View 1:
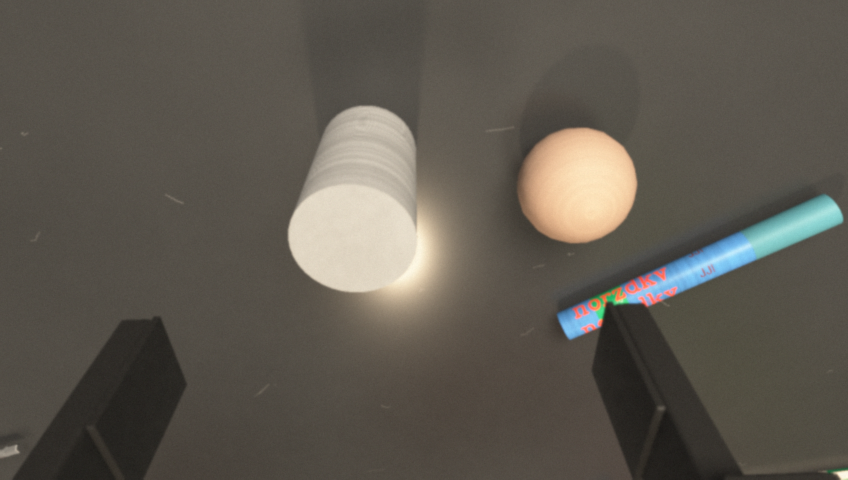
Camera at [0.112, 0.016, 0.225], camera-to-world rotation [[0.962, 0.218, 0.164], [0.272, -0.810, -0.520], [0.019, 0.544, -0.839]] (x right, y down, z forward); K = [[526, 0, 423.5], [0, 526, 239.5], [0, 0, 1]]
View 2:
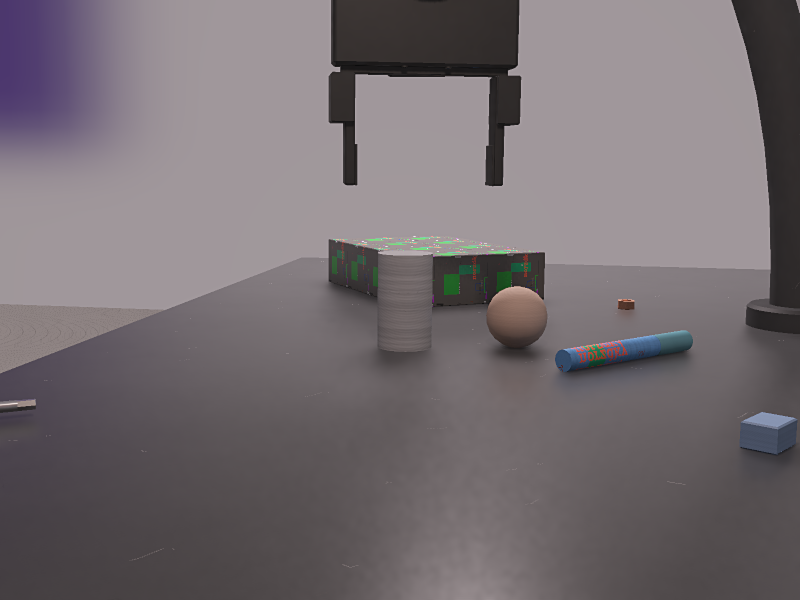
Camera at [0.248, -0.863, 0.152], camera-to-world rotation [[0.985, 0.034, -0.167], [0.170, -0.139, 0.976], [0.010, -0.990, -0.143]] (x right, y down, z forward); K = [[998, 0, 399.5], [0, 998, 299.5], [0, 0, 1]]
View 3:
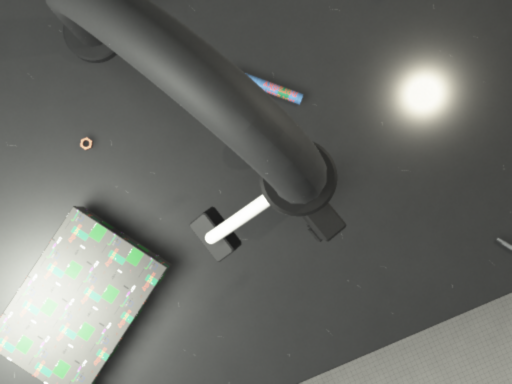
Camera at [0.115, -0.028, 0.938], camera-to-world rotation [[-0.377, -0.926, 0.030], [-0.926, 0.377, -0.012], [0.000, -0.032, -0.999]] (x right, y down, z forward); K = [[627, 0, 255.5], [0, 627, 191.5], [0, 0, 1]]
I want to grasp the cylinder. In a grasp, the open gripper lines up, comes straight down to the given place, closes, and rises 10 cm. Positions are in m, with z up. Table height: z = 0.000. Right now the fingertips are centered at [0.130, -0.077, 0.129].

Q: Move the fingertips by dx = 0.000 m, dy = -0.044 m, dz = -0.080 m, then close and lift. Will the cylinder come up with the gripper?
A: No

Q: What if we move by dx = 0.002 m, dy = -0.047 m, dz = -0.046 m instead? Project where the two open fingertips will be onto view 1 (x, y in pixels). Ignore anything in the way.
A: [223, 350] and [508, 340]

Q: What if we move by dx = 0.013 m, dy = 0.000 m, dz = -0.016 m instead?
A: [244, 318] and [622, 305]

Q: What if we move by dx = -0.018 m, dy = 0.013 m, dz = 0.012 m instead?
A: [64, 332] and [564, 316]

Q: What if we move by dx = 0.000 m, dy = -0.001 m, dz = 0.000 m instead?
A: [174, 353] and [596, 339]
